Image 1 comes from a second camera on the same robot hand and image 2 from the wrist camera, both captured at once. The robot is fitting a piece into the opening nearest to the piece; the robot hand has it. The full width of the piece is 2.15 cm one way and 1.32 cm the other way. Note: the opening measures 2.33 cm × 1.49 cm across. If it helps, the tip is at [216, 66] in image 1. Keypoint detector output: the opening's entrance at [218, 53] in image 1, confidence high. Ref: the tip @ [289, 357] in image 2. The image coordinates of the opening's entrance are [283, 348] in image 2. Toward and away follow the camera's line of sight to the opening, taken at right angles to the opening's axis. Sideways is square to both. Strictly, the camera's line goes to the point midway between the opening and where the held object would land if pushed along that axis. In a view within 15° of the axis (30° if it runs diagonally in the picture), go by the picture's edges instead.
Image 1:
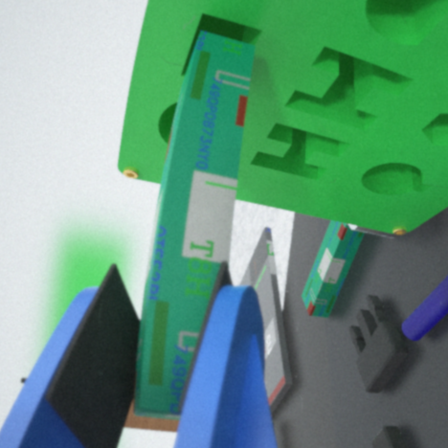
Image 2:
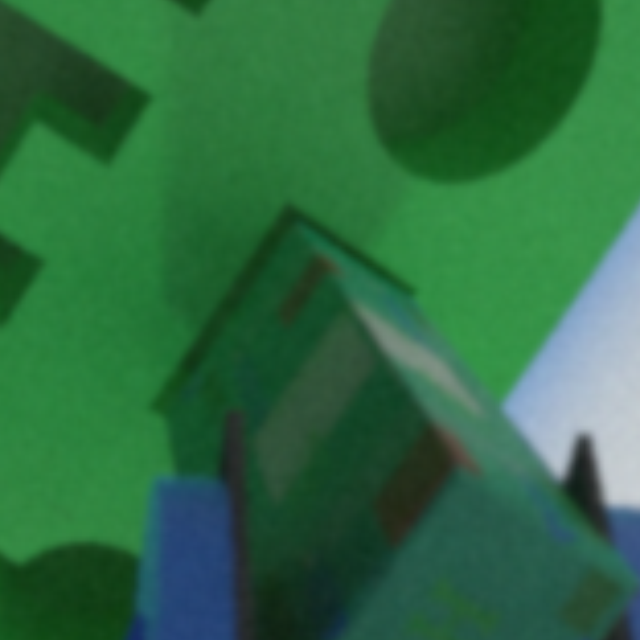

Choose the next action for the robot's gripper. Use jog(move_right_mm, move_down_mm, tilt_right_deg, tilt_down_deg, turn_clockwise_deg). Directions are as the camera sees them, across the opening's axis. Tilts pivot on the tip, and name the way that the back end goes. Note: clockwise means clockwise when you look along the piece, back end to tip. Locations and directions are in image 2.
jog(-0.1, 0.1, 0, 0, 0)

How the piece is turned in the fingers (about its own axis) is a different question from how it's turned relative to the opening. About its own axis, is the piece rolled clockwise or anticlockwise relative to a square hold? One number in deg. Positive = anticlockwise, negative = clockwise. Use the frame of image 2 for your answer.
-30

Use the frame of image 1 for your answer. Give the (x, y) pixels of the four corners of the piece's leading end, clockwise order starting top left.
[203, 31], [252, 45], [227, 96], [184, 85]

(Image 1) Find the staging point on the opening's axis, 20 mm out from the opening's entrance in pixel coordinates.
[206, 115]

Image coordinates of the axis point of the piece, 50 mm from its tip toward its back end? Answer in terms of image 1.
[184, 257]

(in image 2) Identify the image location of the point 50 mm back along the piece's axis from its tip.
[363, 518]

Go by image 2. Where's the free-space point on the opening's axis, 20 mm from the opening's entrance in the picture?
[307, 400]

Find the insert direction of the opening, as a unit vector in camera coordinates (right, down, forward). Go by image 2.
[0.11, -0.30, 0.95]

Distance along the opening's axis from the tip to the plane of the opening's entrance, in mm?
4.2 mm

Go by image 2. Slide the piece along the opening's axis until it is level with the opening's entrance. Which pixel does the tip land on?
[284, 347]

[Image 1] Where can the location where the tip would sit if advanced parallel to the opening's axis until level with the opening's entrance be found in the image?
[218, 54]

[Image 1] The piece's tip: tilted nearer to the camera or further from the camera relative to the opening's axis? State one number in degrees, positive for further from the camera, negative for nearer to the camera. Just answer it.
0
